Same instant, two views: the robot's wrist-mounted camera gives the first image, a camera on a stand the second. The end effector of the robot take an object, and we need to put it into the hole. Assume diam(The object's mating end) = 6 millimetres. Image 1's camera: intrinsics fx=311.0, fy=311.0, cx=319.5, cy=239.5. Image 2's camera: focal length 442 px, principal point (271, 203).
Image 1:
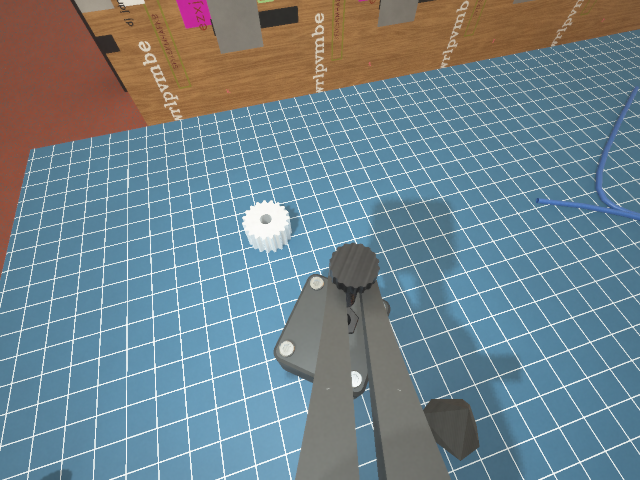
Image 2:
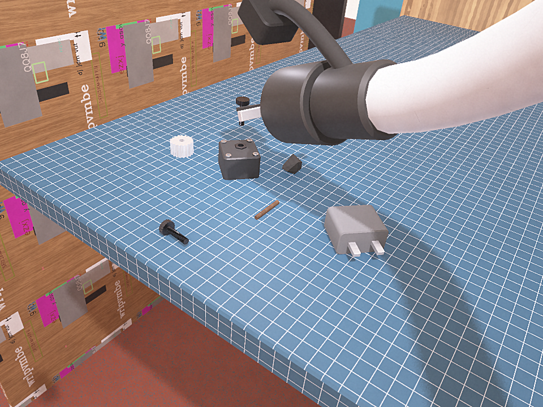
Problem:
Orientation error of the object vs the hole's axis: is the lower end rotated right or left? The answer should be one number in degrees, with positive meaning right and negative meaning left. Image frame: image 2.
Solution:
0
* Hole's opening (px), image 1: (343, 319)
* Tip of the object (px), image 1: (346, 299)
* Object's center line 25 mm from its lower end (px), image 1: (353, 270)
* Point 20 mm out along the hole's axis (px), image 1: (346, 304)
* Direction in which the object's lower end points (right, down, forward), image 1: [0.00, 0.51, 0.86]
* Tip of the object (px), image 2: (241, 124)
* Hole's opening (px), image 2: (240, 145)
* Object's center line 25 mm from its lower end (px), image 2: (242, 103)
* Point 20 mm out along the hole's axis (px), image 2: (241, 128)
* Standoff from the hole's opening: 25 mm
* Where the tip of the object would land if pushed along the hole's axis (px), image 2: (240, 145)
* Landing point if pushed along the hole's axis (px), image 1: (343, 319)
